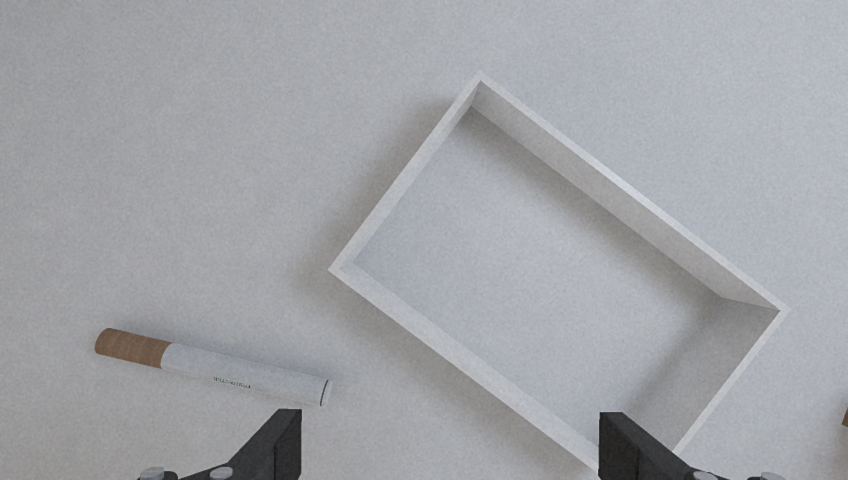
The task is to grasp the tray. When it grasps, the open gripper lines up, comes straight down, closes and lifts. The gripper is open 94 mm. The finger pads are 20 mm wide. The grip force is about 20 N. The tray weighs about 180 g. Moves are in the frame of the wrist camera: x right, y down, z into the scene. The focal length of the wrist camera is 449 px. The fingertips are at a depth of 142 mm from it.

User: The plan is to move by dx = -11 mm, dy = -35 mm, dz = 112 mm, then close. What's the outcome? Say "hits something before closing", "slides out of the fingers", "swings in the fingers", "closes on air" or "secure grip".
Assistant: secure grip

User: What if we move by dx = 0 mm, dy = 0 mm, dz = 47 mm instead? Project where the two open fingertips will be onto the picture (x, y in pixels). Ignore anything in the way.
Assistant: (332, 390) and (555, 393)

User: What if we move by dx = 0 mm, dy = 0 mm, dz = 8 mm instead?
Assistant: (308, 430) and (589, 433)
